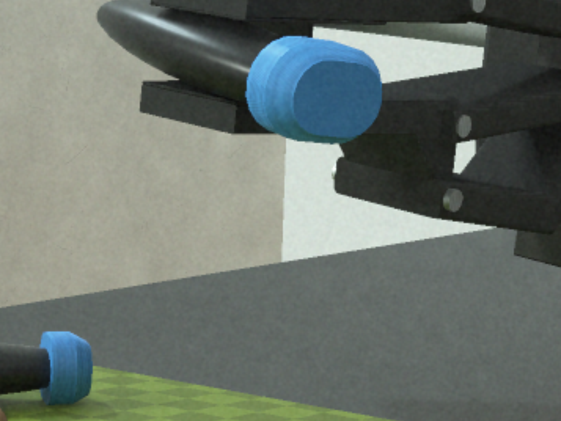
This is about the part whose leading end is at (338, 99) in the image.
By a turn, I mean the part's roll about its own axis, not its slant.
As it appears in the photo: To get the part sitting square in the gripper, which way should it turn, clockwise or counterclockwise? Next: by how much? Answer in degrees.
4° counterclockwise
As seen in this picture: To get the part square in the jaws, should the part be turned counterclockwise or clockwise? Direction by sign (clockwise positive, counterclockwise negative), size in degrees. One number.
-4
